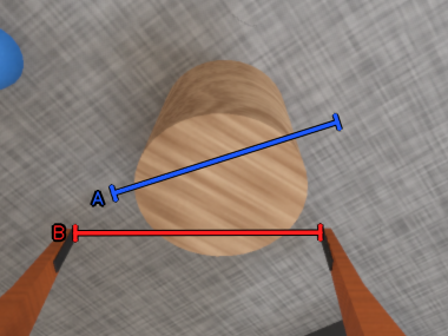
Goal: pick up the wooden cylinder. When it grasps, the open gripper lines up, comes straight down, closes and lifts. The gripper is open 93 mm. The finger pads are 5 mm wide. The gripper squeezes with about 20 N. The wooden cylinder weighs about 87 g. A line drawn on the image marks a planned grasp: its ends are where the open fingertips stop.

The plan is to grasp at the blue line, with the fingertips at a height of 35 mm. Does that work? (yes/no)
yes
